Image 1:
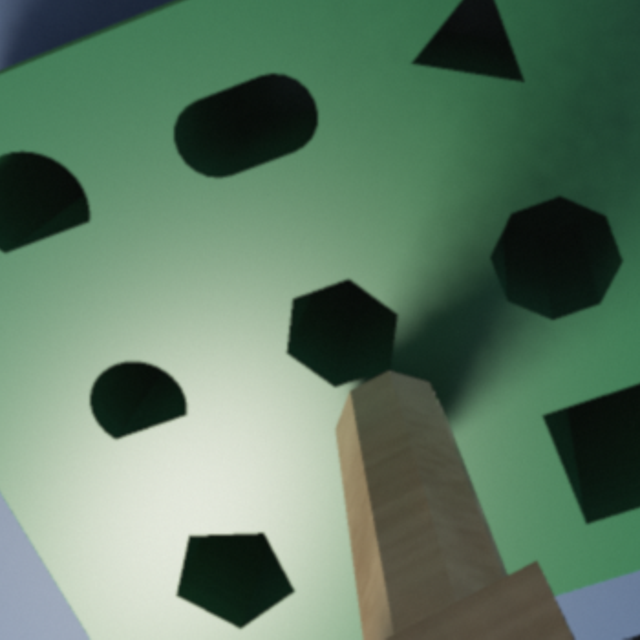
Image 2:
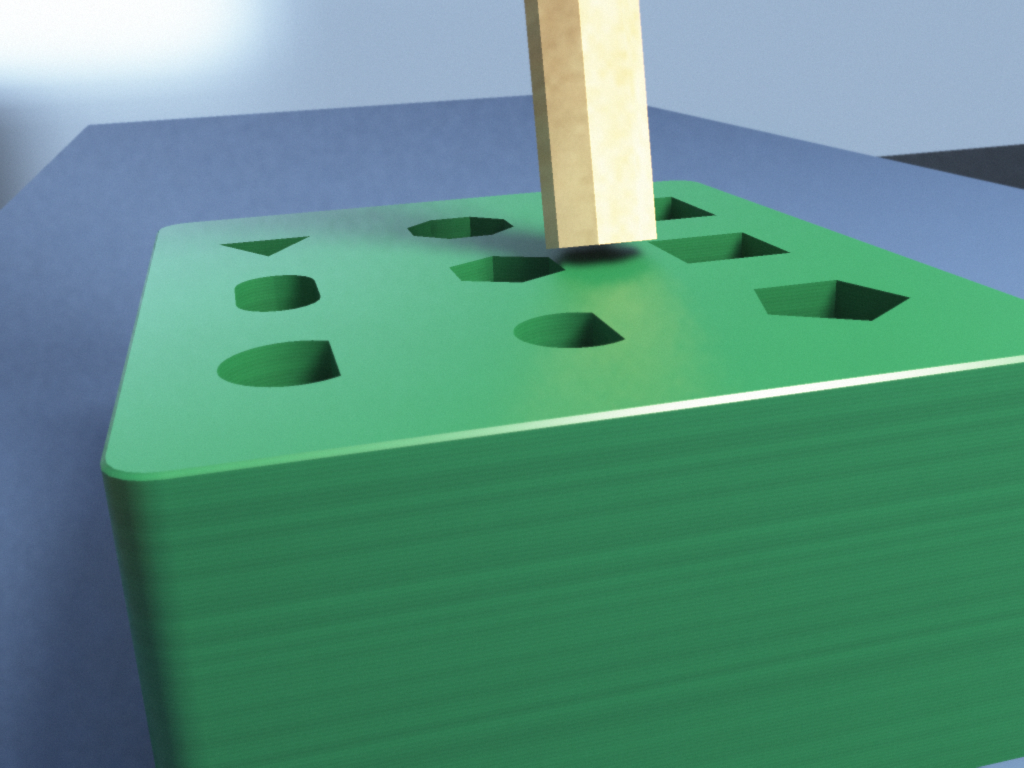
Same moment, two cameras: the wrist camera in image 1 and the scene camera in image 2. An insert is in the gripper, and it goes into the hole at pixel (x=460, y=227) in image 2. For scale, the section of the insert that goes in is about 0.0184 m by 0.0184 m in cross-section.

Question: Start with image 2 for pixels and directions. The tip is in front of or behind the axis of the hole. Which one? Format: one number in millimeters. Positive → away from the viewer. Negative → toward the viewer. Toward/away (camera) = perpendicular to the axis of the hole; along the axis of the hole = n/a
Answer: -31.8
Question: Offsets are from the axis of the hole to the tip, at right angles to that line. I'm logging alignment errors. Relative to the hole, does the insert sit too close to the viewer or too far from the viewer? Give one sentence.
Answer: It sits too close to the viewer.
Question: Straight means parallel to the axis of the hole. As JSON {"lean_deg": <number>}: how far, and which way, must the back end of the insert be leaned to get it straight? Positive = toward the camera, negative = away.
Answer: {"lean_deg": 12}
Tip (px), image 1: x=391, y=423
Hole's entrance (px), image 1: x=556, y=259
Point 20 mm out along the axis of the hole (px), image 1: x=566, y=307
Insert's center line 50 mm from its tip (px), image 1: x=437, y=598
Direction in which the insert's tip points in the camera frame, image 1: [-0.20, -0.23, 0.95]
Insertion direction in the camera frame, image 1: [0.01, -0.30, 0.95]
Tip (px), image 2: x=601, y=243
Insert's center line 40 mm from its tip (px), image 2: x=582, y=15
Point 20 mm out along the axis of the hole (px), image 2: x=454, y=129
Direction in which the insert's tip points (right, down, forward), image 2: [0.09, 0.99, 0.12]
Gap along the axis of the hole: 2.2 mm
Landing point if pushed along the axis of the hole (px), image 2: x=601, y=256
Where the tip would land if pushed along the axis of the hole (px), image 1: x=392, y=416
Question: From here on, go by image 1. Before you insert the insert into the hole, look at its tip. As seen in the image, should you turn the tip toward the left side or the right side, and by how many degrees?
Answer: The right side, 12 degrees
